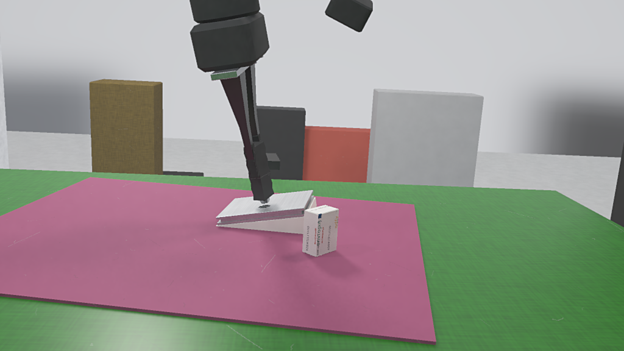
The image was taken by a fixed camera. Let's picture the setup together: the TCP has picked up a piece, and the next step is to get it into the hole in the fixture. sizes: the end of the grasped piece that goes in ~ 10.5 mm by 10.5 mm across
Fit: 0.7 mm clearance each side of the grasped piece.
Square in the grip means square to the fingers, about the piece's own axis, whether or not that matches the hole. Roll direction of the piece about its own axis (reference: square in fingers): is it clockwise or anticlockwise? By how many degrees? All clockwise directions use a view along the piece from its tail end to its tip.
Can't tell exactly from this view: probably between 48° clockwise and 1° clockwise. A closer look or another angle would help.
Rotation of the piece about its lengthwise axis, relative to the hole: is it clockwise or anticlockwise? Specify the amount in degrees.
Hard to tell from this view: somewhere between 36° clockwise and 10° anticlockwise. I'd look again from closer, or from another side.
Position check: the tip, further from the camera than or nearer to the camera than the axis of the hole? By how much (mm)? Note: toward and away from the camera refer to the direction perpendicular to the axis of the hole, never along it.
Unclear from this view: somewhere between 1.0 mm nearer and 17.0 mm further. I'd look again from closer, or from another side.
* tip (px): (265, 202)
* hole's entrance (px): (264, 206)
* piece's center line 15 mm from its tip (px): (262, 189)
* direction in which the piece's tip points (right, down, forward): [0.15, 0.93, 0.34]
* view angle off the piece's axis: 68°
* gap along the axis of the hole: 2.5 mm
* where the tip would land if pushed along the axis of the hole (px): (265, 204)
